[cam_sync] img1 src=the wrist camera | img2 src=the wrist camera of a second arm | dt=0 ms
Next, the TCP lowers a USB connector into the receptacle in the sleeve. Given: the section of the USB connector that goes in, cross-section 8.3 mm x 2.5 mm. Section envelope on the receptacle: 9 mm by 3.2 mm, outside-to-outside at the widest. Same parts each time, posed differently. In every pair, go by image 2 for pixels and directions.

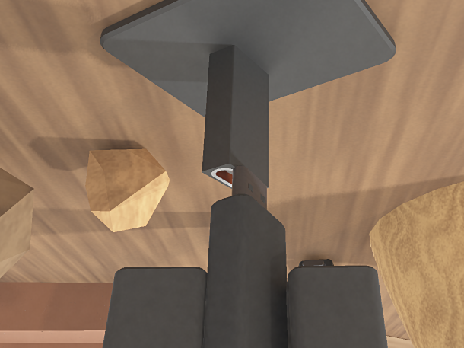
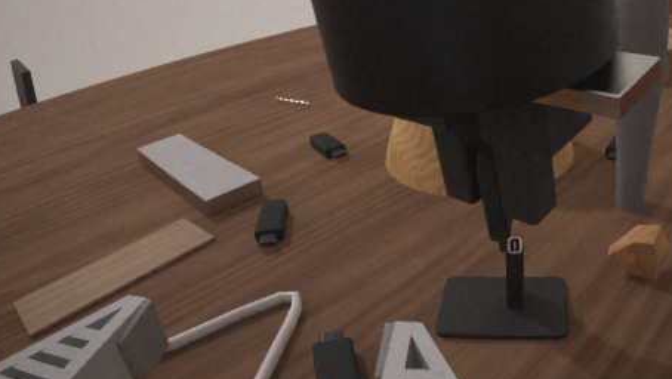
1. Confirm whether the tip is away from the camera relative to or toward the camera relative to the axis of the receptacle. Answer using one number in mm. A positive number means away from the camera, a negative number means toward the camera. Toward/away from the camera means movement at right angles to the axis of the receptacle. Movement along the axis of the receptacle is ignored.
-0.7
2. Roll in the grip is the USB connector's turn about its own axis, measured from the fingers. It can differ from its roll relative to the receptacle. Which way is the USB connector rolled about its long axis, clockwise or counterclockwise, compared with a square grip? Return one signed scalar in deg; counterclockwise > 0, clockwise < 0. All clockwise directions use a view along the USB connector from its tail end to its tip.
+31
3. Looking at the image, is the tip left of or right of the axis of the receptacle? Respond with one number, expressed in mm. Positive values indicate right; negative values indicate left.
-3.4
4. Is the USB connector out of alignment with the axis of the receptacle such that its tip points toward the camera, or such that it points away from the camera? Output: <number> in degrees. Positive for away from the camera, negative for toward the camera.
+8
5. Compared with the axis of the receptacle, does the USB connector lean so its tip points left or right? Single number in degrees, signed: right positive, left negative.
+6
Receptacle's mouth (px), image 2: (514, 245)
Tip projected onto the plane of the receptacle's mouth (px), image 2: (504, 246)

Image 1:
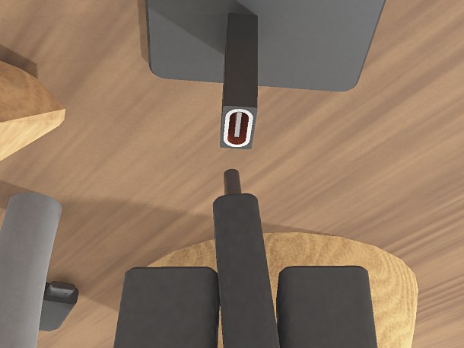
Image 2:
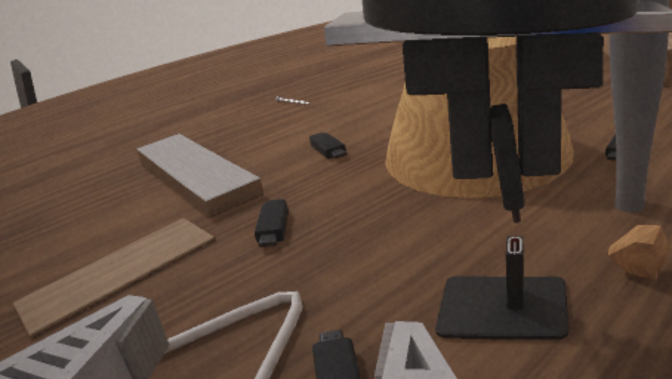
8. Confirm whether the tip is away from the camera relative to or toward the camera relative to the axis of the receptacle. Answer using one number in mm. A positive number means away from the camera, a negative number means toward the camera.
+2.5
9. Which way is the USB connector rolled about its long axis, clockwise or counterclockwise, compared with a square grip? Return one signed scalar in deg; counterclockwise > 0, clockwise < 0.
0
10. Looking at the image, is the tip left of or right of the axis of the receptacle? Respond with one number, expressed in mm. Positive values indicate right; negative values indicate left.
+0.7
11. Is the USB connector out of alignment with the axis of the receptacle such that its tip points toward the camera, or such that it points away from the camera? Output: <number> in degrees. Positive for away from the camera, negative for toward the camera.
+7
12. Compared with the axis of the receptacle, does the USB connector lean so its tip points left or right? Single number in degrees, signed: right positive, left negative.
+6
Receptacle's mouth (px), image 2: (514, 245)
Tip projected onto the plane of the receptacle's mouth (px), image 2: (516, 241)

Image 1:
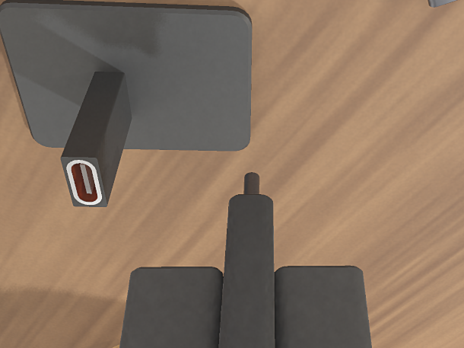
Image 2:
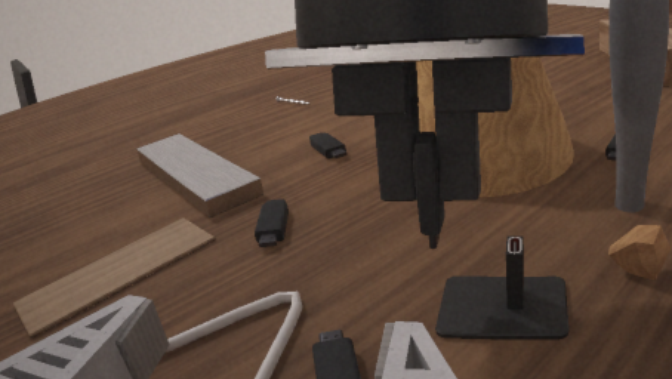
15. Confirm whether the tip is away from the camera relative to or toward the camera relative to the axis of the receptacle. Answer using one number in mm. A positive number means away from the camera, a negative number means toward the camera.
+3.9
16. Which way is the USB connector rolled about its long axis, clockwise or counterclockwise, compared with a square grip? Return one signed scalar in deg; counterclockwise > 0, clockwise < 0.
0
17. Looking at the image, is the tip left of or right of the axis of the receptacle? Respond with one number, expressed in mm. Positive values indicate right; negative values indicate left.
-26.7
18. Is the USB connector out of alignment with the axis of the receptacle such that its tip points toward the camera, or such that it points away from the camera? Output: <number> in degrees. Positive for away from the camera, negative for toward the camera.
0
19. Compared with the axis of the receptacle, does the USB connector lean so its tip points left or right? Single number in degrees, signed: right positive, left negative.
0
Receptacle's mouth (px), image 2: (514, 245)
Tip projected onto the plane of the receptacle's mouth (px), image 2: (434, 243)
